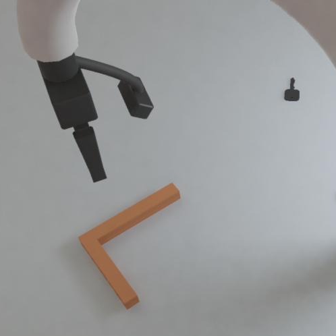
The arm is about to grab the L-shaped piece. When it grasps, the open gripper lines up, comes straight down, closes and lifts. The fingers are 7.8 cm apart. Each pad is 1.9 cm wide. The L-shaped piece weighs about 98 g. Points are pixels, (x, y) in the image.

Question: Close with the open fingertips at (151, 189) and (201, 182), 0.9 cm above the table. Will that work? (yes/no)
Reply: no
